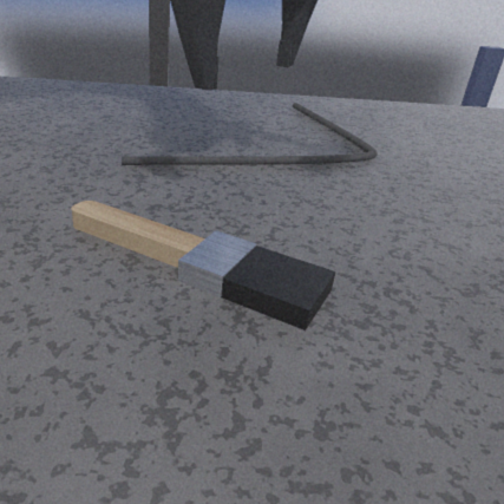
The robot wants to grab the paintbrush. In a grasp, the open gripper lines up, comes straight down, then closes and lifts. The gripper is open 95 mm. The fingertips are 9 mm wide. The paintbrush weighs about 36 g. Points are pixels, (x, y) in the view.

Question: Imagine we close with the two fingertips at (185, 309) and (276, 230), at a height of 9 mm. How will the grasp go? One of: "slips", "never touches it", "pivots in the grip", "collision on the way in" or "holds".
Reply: holds
